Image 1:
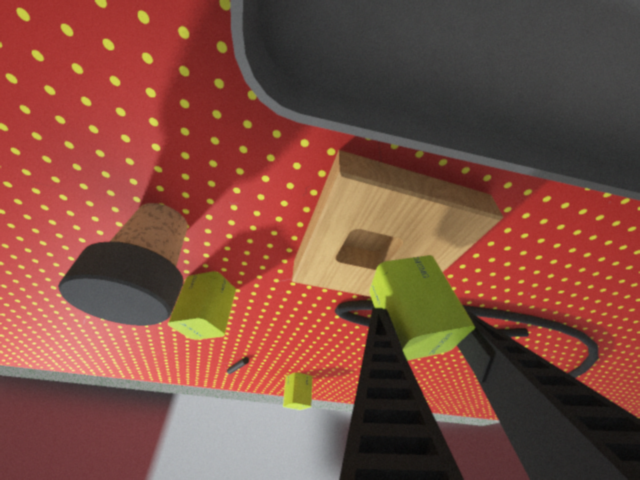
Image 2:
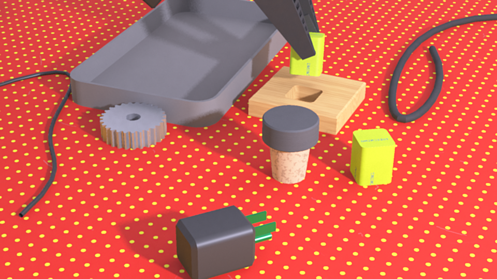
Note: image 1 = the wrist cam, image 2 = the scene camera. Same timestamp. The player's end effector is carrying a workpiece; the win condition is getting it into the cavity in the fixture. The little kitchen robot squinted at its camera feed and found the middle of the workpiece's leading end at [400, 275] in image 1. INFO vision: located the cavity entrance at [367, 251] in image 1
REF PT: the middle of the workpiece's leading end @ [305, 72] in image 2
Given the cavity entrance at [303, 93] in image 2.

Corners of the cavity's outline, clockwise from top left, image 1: [352, 227], [406, 239], [380, 271], [332, 261]
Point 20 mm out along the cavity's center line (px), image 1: [371, 288]
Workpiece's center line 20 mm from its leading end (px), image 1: [420, 318]
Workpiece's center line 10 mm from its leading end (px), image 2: [306, 60]
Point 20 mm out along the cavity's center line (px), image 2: [304, 71]
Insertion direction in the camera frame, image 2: [-0.01, 0.87, 0.49]
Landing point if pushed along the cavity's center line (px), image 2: [305, 86]
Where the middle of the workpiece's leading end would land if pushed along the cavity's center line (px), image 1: [395, 251]

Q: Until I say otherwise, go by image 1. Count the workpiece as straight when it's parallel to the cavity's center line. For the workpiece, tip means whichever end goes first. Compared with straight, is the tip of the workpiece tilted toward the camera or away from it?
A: The tip is tilted 4° toward the camera.

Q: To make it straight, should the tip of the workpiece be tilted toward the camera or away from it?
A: The tip should be tilted 4° away from the camera.

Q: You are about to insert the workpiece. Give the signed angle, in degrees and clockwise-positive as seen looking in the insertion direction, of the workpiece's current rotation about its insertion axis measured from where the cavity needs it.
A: -14°

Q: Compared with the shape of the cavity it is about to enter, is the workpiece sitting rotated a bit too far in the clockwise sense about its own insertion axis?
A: No

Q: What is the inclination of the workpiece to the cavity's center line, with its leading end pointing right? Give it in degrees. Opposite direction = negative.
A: -13

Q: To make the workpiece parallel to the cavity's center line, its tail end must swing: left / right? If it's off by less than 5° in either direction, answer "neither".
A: Left

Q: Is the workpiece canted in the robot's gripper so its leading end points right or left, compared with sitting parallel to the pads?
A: Left
